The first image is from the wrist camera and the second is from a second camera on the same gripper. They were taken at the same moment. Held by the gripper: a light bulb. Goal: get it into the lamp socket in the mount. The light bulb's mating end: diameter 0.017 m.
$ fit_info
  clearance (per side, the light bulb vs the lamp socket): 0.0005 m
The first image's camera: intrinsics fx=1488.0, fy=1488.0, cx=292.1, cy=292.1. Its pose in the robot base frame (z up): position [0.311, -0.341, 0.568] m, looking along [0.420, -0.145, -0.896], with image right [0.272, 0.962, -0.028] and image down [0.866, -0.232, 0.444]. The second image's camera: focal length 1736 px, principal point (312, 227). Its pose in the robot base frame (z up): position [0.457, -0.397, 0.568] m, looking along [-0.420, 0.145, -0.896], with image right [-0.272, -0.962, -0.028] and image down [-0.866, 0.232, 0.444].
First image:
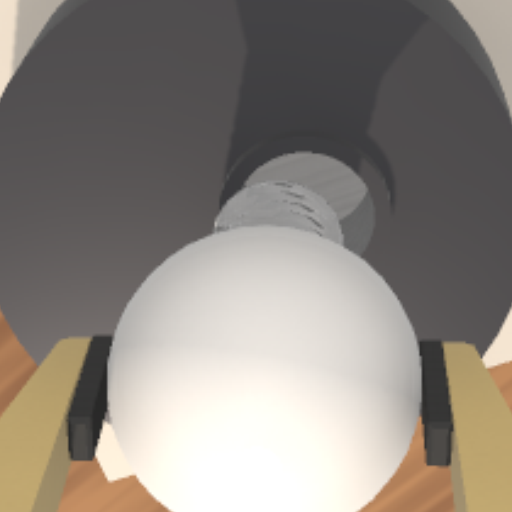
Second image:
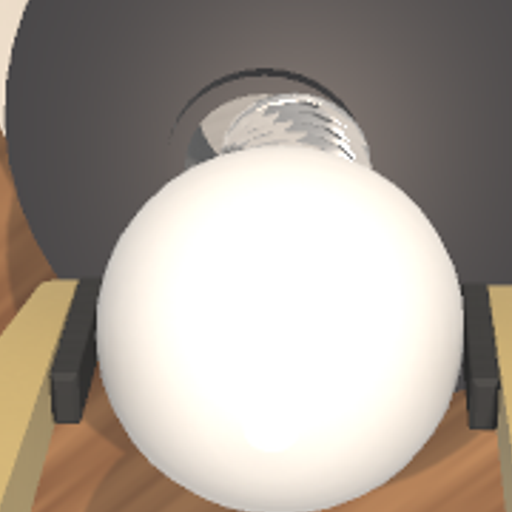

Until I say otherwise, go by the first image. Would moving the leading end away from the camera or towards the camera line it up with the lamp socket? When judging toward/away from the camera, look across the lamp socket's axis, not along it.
Towards

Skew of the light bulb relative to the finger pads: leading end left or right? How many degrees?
0°
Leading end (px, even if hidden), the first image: (277, 238)
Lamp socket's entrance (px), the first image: (304, 217)
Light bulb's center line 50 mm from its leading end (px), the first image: (258, 448)
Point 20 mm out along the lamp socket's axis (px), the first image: (301, 286)
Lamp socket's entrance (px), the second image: (265, 169)
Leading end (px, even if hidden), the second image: (295, 160)
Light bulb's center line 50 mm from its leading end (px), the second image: (273, 405)
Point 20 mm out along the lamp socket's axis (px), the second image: (255, 251)
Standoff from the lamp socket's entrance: 0.2 cm
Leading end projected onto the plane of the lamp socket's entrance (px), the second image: (296, 153)
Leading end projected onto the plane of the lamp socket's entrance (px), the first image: (278, 231)
